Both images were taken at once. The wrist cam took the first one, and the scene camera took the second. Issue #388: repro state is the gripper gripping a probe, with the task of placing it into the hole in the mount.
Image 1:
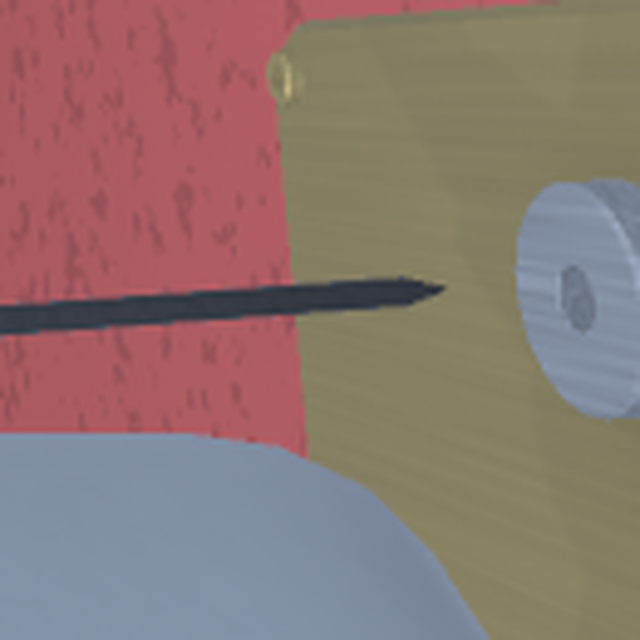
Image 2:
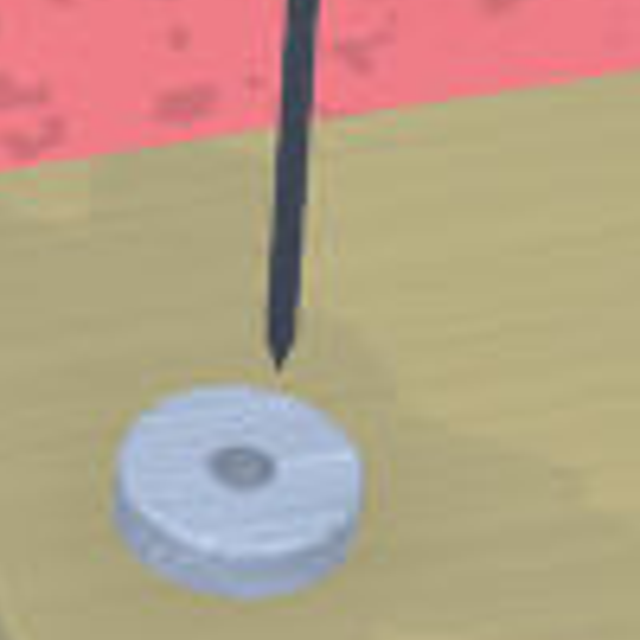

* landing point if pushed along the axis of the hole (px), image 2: (262, 471)
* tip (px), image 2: (278, 369)
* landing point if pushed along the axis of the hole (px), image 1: (565, 284)
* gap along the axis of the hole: 9.0 mm
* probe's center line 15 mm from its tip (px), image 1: (248, 302)
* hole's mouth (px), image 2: (241, 465)
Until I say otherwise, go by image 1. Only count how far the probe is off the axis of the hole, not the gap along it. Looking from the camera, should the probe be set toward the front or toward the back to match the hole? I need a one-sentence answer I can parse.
It should be set toward the front.
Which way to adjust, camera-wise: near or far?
Near.
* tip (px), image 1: (444, 288)
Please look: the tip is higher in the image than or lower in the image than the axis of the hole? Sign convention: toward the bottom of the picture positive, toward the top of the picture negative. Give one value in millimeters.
-1.0
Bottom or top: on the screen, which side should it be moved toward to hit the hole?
bottom
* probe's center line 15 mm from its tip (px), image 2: (290, 190)
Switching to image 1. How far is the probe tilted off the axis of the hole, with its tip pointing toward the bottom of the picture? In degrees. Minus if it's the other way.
-2
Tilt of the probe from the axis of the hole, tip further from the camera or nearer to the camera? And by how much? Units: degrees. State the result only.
further, 4°
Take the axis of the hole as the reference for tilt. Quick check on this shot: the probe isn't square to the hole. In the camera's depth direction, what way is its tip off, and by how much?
Away from the camera, 4°
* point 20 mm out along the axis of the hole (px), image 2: (278, 233)
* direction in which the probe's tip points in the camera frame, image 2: [0.06, 0.66, 0.75]
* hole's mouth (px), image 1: (575, 298)
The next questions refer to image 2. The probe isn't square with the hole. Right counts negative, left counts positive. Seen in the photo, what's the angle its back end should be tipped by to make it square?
-4°
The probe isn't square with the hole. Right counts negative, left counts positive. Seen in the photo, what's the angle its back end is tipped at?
4°
